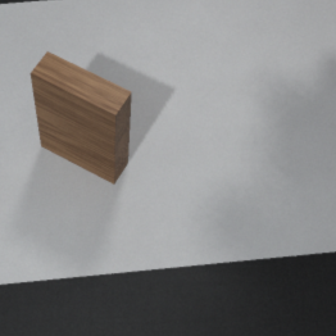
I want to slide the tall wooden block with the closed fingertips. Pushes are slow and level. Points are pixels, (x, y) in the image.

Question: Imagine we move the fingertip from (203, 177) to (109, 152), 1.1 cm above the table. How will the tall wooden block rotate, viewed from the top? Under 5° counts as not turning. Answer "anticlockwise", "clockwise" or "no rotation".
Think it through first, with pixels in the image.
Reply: In the image, it goes mostly left.
The center of mass is at (82, 121). Projected to the push's height, it's at (83, 146).
The push's line passes through the center of mass.
Pushing left, through the center of mass, slides it with almost no turn.
Answer: no rotation
